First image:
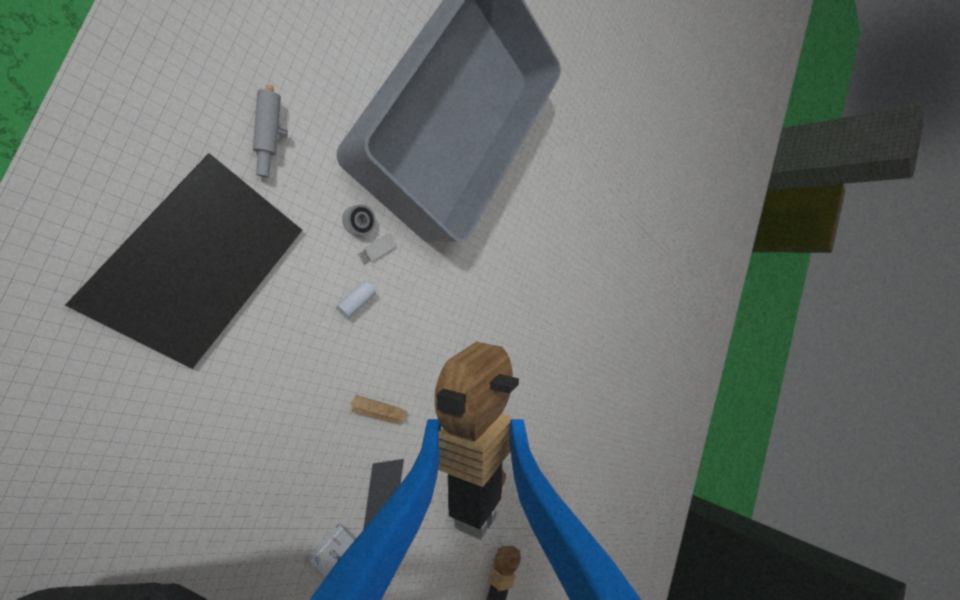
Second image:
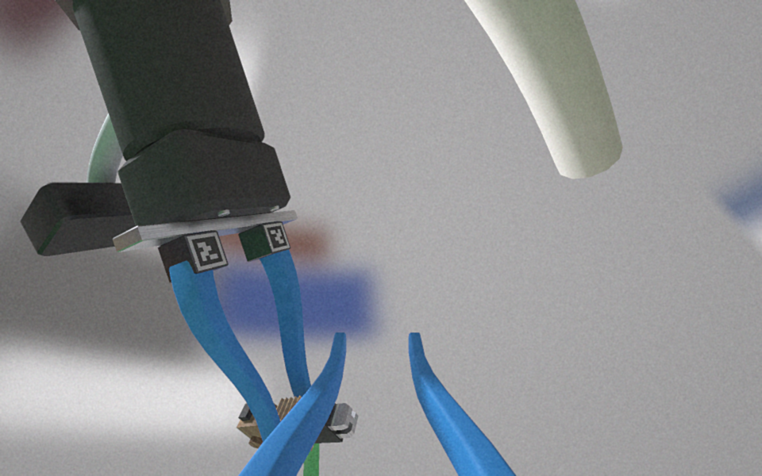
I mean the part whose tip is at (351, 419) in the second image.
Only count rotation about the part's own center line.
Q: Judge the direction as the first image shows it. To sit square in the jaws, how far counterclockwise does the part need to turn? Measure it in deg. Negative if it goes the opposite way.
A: +29
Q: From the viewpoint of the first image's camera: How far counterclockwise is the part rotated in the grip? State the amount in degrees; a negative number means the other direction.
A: -29
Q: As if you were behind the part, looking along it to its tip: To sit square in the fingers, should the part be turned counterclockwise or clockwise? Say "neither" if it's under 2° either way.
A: Counterclockwise
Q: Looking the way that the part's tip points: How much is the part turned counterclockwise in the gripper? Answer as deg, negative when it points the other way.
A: -29
